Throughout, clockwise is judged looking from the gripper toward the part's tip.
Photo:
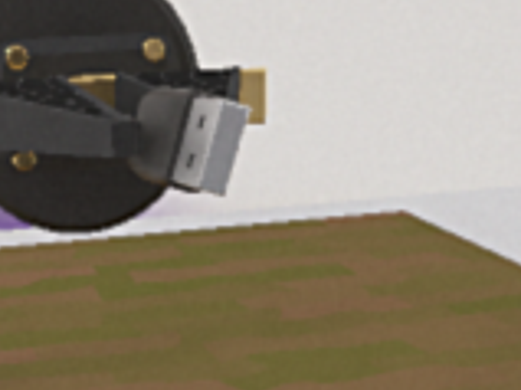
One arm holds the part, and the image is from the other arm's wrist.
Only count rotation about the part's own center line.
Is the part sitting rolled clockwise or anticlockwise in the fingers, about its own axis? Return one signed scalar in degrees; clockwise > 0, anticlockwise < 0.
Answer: -19
